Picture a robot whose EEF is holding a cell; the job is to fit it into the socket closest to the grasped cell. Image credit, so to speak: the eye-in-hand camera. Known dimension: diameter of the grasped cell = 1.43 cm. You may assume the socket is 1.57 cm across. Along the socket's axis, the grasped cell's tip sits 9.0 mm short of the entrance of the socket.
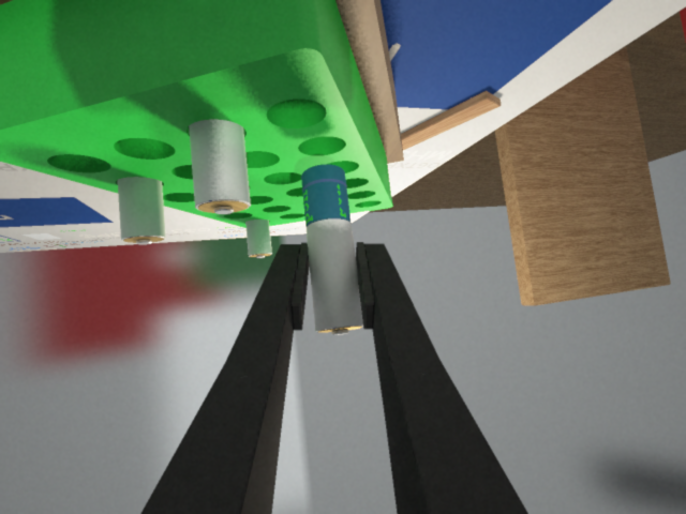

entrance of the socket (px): (322, 146)
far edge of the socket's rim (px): (323, 155)
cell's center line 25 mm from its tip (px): (331, 247)
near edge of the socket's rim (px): (321, 136)
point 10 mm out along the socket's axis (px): (325, 176)
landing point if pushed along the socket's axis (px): (320, 148)
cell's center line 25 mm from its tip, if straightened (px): (331, 250)

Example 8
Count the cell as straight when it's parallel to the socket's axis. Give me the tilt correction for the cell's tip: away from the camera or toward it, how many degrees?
Toward the camera, 10°

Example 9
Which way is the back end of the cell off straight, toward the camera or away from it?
Toward the camera, by 10°.

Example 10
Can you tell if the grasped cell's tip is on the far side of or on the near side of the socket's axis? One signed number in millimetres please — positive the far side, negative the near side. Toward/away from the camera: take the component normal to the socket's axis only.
+0.9
